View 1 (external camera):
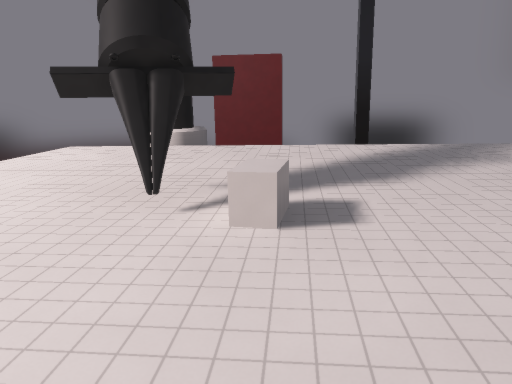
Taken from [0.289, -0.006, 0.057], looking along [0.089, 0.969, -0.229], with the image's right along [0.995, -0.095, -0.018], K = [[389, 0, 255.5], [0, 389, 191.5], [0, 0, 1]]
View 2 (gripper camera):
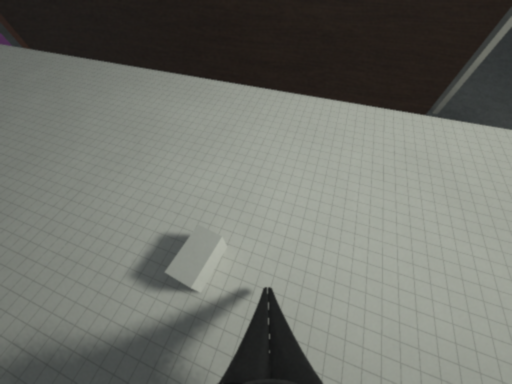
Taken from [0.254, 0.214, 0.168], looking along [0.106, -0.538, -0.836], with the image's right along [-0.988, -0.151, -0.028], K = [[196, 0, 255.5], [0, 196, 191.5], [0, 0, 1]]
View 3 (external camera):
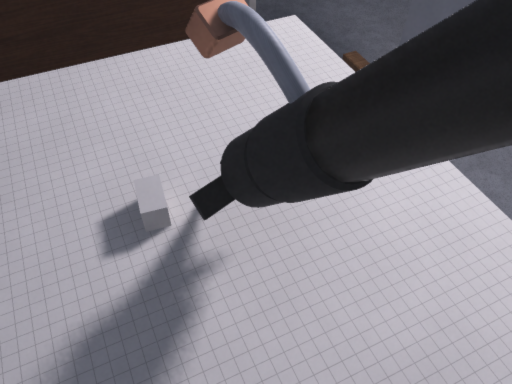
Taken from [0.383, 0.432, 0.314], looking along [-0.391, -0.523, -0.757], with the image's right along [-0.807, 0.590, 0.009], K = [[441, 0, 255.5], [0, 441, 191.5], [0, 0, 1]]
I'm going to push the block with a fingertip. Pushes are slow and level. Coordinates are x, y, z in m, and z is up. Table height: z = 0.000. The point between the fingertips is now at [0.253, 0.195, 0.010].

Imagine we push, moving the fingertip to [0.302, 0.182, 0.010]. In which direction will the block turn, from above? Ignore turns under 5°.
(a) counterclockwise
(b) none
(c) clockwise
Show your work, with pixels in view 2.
The push goes from [267, 289] to [207, 261].
In view 2, it goes mostly left.
The center of mass is at [199, 258].
The push's line passes through the center of mass.
Pushing left, through the center of mass, slides it with almost no turn.
Answer: b
